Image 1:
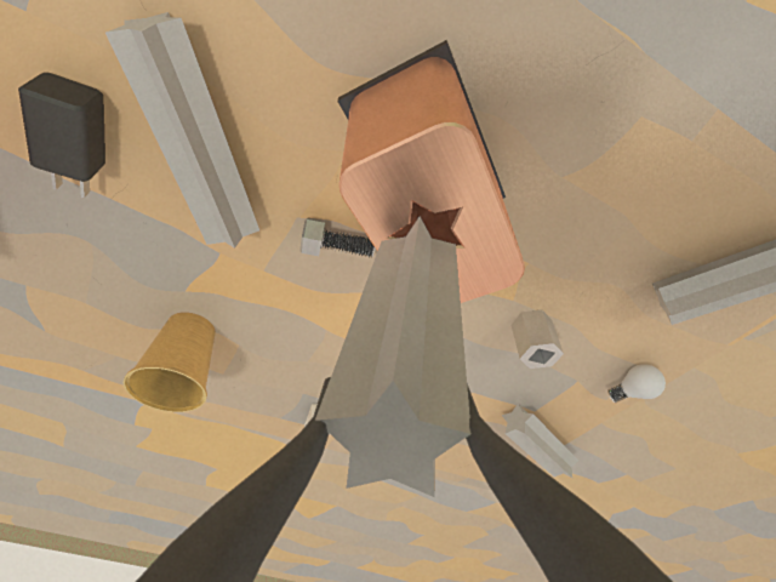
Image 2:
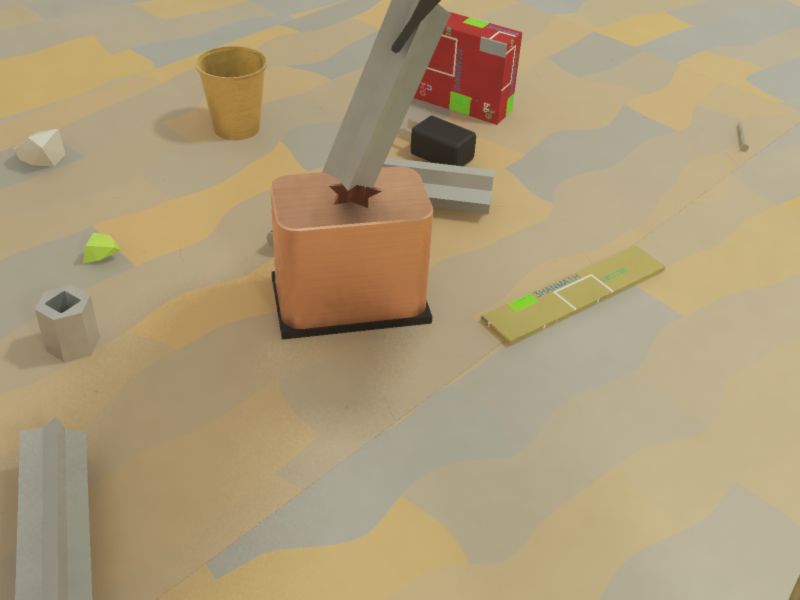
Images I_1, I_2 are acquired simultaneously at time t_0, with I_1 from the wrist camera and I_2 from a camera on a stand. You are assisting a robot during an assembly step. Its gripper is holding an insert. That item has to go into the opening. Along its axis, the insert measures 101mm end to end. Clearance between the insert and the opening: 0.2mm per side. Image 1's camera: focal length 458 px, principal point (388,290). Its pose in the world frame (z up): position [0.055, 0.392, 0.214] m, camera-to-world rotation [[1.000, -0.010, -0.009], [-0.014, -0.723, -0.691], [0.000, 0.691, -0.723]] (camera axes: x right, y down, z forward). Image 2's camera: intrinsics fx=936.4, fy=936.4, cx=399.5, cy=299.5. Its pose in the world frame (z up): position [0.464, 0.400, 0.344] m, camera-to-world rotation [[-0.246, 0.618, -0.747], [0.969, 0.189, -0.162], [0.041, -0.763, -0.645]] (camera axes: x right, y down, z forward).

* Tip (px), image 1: (417,254)
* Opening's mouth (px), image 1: (429,232)
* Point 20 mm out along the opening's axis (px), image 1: (432,266)
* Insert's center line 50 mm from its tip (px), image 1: (409,315)
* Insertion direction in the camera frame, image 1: [0.00, -0.69, 0.72]
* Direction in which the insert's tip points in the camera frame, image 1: [0.11, -0.42, 0.90]
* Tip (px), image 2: (347,175)
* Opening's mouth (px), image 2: (354,192)
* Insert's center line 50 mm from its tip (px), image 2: (382,93)
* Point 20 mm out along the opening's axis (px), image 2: (354,159)
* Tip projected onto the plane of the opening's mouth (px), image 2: (347,186)
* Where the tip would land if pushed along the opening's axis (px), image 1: (417,243)
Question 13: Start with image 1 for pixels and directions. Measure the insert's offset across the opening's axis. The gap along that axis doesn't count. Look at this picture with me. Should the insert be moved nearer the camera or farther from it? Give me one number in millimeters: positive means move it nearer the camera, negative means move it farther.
+4 mm
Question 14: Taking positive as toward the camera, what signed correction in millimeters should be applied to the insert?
+4 mm
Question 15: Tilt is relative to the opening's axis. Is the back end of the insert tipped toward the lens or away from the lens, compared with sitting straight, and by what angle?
Toward the lens, 19.2°
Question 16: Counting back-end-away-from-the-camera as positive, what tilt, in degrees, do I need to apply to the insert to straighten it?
19.2 degrees
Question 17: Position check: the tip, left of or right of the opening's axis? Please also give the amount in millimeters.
Left, 5 mm
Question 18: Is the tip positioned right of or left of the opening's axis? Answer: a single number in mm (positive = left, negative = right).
5
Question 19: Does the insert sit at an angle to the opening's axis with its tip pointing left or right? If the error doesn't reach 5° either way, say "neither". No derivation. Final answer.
neither
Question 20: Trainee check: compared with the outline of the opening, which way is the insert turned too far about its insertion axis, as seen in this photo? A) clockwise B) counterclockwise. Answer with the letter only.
A
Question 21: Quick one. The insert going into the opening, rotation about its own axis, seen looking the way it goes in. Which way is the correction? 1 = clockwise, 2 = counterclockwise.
2
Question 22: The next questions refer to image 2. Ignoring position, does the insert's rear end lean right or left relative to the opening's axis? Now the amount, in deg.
Right, 19.5°
